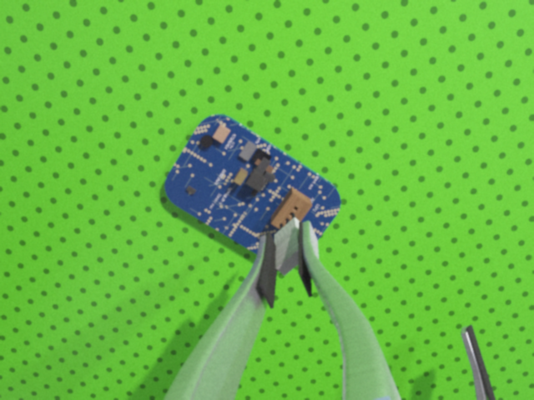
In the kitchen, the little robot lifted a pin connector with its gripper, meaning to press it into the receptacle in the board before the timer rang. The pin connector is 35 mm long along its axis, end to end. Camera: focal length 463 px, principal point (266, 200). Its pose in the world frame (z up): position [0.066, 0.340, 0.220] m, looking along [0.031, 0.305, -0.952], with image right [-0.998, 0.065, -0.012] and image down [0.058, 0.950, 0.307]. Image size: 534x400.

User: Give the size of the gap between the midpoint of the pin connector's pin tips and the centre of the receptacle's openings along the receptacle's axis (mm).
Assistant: 19.2
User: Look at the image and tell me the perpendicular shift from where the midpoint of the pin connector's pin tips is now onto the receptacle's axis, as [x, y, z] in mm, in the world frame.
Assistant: [-2.4, 5.1, 0.0]
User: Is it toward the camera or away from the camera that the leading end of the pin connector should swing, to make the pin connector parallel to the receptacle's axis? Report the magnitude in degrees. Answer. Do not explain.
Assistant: 7.0° away
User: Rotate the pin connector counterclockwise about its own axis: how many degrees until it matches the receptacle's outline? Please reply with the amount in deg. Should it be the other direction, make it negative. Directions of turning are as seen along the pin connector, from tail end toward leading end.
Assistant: 11.4
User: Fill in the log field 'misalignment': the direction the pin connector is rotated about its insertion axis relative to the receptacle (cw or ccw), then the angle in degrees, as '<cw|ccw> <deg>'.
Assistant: cw 11.4
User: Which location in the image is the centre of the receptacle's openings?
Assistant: (291, 214)
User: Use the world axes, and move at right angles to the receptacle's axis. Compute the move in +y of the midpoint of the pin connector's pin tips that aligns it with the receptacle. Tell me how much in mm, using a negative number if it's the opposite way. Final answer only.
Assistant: 5.1
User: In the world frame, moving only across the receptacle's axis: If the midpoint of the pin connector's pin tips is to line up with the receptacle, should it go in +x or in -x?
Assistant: -x
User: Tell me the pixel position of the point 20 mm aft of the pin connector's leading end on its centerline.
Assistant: (289, 242)
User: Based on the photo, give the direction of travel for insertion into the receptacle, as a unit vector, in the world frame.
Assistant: [0.00, 0.00, -1.00]
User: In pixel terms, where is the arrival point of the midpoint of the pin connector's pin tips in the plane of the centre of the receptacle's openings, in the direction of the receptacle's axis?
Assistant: (285, 204)
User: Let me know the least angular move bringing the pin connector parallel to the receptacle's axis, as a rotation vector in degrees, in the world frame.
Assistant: [7, 1, 0]
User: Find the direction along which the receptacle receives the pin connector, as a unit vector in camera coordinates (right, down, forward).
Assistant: [0.01, -0.31, 0.95]
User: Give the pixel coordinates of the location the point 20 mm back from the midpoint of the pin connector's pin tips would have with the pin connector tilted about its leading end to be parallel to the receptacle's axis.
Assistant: (288, 237)
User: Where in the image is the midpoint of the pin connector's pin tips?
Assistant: (287, 219)
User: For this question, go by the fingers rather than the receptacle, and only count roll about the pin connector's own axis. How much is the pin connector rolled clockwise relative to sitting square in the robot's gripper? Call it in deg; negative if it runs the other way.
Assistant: -23.0
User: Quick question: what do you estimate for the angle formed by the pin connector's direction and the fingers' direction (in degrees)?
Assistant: 4.8
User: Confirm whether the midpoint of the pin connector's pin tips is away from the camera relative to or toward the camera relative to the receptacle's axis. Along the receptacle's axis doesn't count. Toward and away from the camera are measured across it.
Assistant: toward
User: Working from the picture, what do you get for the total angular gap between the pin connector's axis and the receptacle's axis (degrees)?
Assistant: 7.0
